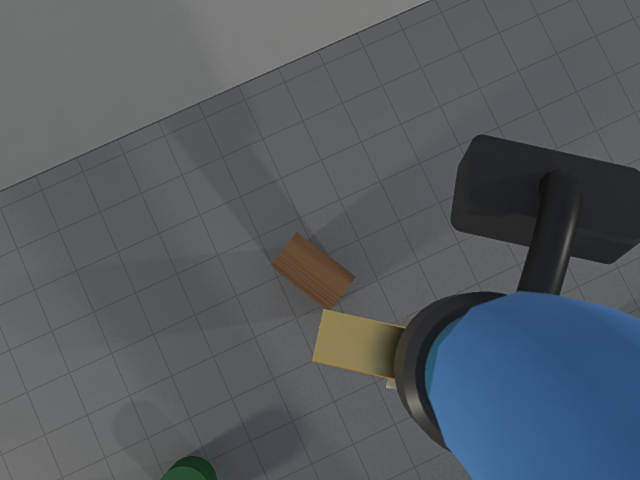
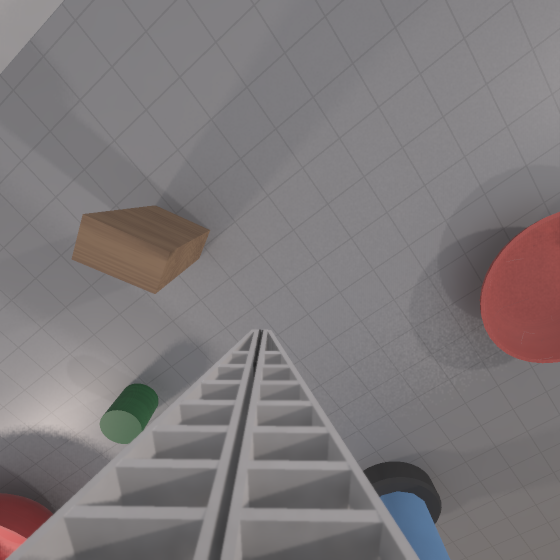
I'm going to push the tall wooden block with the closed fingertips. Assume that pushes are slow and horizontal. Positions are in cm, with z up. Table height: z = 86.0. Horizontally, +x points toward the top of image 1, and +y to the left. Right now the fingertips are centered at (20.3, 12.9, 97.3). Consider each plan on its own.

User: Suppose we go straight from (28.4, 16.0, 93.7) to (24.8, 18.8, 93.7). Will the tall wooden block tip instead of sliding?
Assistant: Yes.

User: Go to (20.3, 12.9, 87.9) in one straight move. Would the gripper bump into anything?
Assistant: No.

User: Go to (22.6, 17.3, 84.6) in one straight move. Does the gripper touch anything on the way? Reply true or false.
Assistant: true
